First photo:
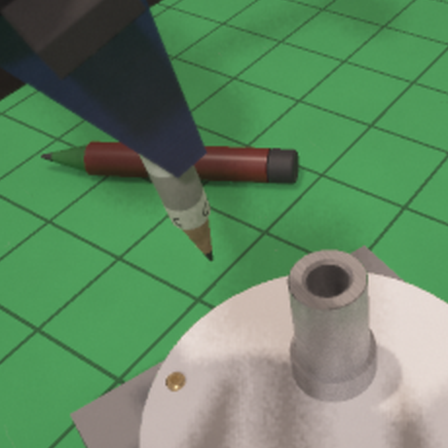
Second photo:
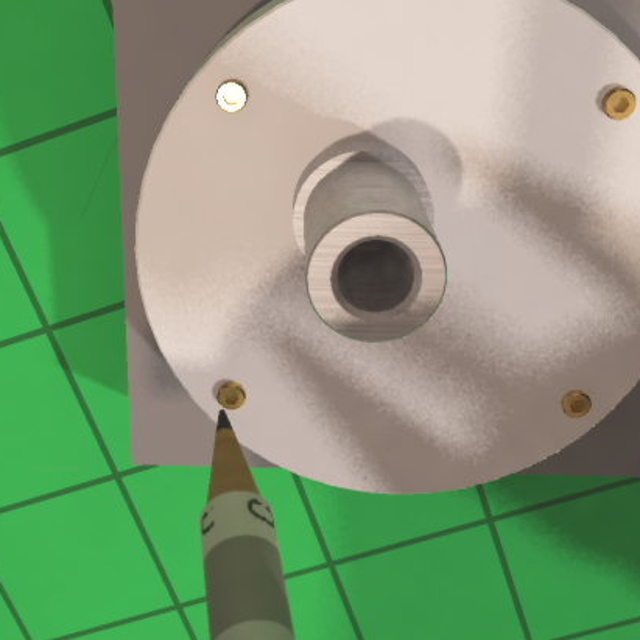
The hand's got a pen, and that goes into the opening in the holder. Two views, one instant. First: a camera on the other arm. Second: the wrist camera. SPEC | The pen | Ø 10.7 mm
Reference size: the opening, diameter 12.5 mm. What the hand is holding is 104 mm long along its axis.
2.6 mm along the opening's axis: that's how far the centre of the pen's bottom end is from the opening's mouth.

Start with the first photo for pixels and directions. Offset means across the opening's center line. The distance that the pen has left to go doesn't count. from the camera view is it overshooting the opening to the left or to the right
to the left
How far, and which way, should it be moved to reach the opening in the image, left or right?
31.8 mm right
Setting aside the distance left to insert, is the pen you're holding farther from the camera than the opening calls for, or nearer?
Farther
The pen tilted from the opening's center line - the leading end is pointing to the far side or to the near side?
Far side
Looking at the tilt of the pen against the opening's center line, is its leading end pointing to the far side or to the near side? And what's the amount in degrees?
12° to the far side
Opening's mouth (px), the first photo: (327,278)
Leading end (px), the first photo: (211,259)
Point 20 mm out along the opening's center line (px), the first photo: (323,227)
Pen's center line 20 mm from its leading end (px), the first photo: (194,221)
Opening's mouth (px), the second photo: (376,278)
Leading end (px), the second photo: (222,411)
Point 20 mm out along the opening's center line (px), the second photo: (387,329)
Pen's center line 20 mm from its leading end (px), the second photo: (233,496)
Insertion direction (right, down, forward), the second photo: [0.02, -0.36, 0.93]
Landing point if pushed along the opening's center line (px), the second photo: (223,404)
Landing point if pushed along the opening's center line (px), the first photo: (212,266)
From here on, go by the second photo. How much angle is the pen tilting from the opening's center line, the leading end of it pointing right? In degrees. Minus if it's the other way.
-8
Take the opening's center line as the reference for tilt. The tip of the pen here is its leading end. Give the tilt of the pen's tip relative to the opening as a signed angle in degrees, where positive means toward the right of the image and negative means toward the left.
-8°
